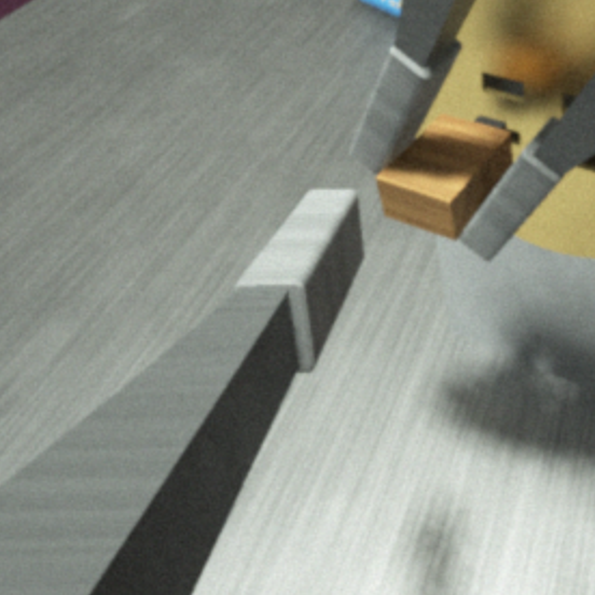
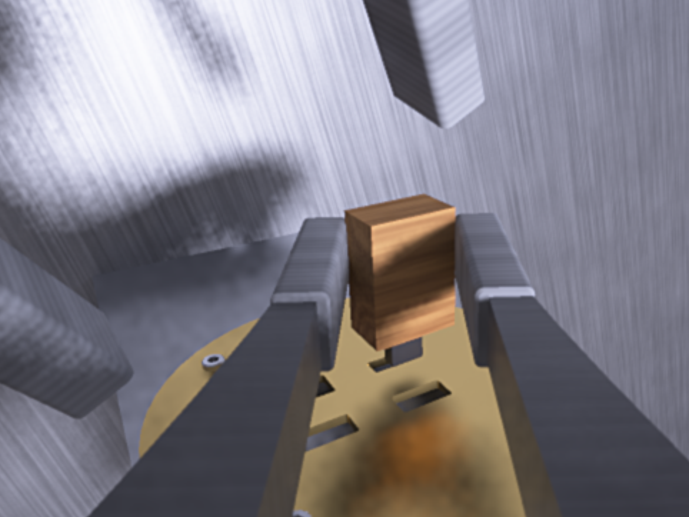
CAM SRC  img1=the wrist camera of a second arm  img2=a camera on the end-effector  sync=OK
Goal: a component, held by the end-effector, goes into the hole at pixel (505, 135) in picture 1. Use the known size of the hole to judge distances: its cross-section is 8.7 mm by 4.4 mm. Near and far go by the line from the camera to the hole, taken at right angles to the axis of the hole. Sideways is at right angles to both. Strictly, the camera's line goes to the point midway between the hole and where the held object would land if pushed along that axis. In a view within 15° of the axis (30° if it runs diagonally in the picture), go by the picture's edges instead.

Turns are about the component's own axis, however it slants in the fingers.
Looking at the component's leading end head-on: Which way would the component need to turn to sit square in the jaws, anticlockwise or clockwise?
anticlockwise

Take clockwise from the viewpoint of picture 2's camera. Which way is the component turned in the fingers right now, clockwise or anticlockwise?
anticlockwise

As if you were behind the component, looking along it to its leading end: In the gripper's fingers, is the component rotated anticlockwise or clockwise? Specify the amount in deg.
30.8° anticlockwise

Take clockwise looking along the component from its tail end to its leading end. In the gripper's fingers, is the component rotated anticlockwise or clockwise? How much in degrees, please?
30.8° anticlockwise
